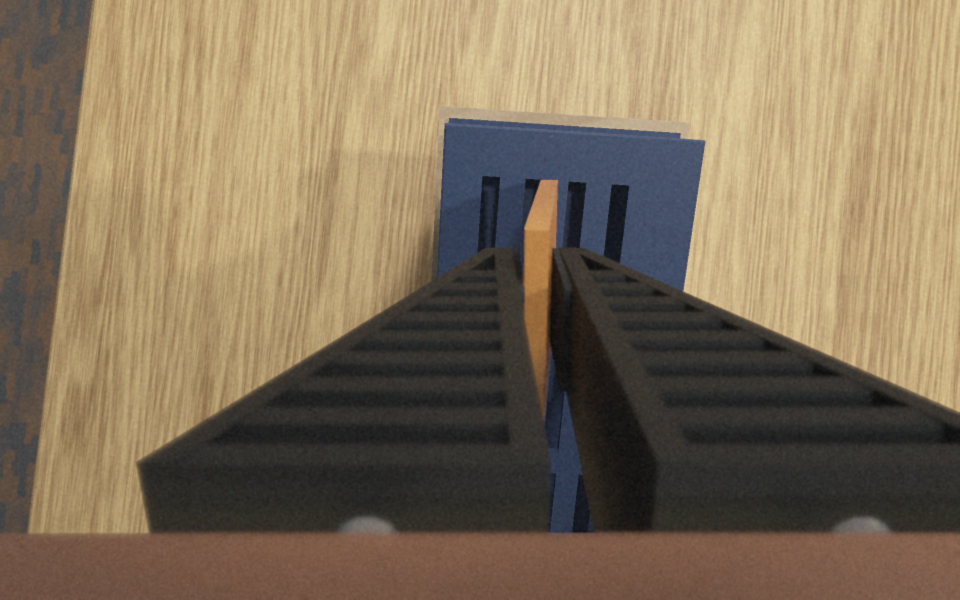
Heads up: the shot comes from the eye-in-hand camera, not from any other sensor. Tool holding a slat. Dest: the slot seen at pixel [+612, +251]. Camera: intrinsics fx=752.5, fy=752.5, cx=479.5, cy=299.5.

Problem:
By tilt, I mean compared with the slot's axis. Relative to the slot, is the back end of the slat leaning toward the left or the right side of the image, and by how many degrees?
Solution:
Toward the left side, 7 degrees

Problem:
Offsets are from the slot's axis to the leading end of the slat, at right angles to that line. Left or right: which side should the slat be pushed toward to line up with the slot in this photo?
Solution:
right

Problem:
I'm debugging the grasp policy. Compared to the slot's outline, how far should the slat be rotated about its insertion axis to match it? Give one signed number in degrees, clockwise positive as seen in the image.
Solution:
4°

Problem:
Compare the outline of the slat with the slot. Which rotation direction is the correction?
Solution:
Clockwise

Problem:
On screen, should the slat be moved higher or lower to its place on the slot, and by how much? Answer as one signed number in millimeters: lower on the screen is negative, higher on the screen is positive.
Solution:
-2.4 mm

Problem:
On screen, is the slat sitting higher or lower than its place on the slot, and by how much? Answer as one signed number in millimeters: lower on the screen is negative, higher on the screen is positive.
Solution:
+2.4 mm

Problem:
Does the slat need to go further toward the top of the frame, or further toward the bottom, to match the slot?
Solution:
Further toward the bottom
